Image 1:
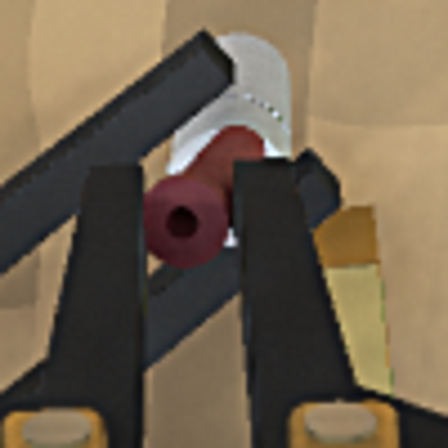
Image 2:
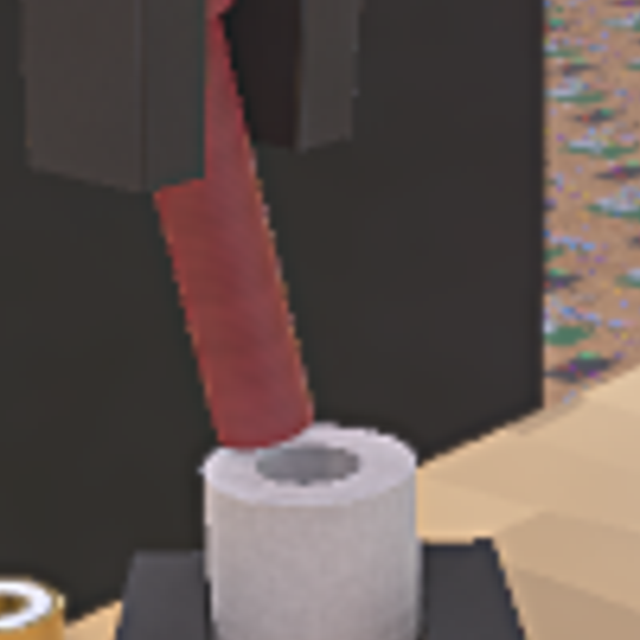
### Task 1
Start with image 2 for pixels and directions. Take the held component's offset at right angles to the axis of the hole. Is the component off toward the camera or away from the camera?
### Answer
away from the camera
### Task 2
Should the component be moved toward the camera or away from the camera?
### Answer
toward the camera
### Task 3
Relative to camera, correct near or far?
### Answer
Near
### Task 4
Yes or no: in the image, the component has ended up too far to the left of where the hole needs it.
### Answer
Yes
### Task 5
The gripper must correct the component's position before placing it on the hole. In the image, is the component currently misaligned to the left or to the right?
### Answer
To the left
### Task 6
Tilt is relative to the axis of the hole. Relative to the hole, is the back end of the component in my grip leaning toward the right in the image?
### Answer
No
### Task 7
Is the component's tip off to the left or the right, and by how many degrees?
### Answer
The right, 10°
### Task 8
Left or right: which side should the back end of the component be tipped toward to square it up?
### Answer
Right
